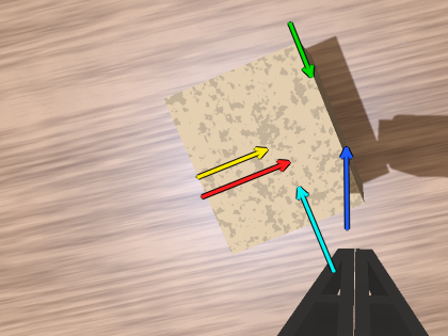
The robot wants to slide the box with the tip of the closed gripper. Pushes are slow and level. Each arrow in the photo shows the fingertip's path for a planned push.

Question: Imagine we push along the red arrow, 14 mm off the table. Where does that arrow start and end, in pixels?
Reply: From (202, 196) to (288, 162)

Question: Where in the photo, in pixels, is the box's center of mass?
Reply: (275, 146)

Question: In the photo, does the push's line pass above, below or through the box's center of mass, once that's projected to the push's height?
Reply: Below it

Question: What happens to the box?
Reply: It slides, and turns counterclockwise by about 35° (seen from above).
